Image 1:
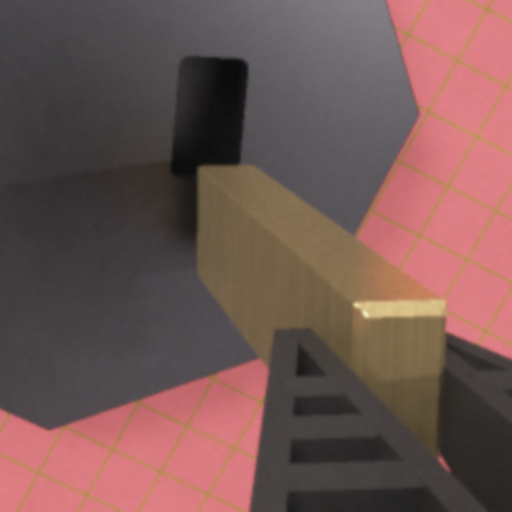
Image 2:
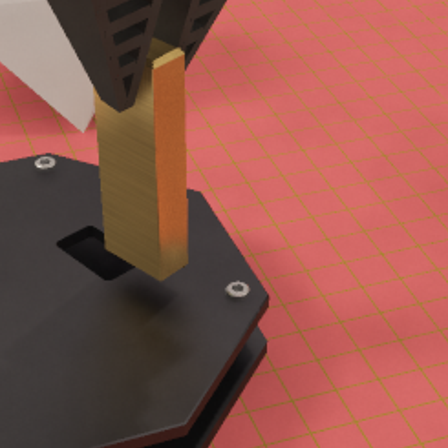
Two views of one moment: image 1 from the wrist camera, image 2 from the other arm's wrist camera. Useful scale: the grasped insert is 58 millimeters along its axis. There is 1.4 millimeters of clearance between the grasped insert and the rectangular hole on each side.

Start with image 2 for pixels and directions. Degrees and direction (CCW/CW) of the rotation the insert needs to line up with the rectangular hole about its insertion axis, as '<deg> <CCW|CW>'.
4 CW
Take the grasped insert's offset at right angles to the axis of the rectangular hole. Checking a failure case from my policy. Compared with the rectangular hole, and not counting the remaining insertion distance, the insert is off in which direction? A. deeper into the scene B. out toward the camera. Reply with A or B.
B
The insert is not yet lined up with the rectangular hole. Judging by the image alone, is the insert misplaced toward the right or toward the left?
Toward the right
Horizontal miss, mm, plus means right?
11.7 mm
